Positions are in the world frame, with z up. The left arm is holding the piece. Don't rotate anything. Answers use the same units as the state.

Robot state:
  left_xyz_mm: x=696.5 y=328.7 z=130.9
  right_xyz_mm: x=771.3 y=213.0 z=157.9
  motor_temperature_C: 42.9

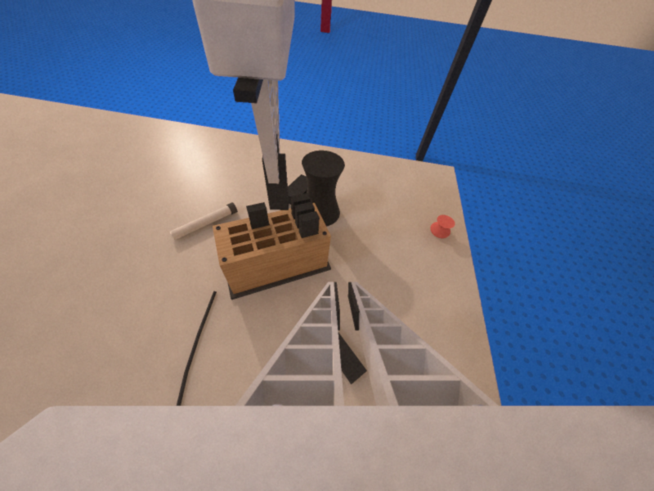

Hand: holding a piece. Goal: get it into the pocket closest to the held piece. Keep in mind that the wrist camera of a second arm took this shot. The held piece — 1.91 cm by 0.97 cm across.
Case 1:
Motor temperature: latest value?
42.9 C
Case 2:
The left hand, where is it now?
x=696.5 y=328.7 z=130.9
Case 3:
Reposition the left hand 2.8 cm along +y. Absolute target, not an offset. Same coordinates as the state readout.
x=696.5 y=356.7 z=130.9
